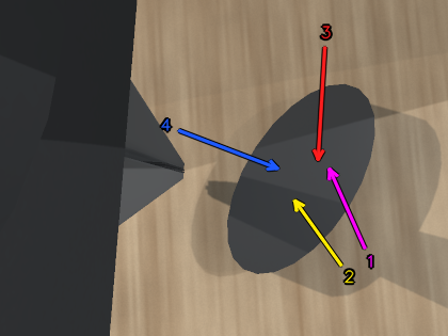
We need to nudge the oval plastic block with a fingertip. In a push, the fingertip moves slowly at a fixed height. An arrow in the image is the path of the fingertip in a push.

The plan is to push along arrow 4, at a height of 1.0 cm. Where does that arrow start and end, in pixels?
From (179, 130) to (277, 168)

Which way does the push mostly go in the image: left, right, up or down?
right

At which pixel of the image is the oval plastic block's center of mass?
(299, 177)

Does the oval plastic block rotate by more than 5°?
No.
